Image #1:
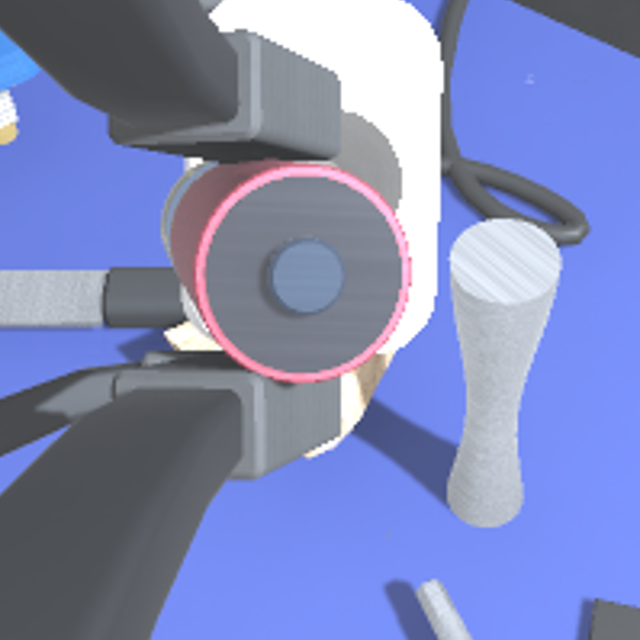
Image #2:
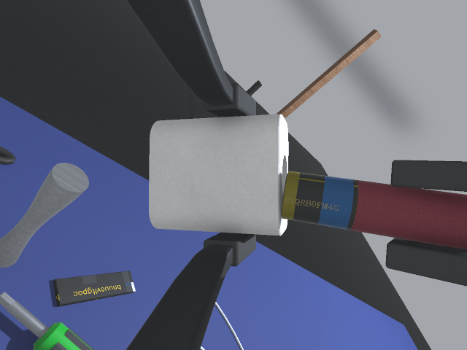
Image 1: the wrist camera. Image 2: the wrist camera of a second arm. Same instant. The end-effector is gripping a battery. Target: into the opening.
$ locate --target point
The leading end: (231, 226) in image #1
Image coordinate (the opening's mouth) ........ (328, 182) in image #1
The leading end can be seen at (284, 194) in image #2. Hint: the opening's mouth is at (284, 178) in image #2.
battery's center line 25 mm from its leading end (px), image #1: (259, 245)
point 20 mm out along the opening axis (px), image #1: (358, 158)
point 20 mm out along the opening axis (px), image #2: (349, 178)
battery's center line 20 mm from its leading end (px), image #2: (355, 205)
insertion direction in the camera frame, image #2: [-0.96, 0.00, 0.28]
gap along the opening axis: 1.0 mm
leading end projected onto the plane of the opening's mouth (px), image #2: (281, 194)
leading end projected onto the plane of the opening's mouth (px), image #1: (230, 226)
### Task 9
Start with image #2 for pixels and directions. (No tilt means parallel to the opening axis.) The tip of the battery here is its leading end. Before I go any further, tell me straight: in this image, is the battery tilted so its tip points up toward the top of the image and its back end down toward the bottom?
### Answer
Yes
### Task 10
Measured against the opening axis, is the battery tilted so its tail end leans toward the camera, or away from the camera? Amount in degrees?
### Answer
3 degrees away
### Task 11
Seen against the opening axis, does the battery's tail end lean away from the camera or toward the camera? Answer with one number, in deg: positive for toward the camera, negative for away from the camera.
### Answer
-3
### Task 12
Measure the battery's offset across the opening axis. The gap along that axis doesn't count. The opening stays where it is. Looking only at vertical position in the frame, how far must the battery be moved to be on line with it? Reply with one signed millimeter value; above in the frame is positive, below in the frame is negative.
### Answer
+5.0 mm
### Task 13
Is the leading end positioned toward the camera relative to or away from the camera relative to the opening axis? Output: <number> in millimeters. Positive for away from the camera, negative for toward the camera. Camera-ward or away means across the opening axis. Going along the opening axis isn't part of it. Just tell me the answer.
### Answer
-9.9
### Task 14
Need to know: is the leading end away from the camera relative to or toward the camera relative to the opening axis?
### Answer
toward
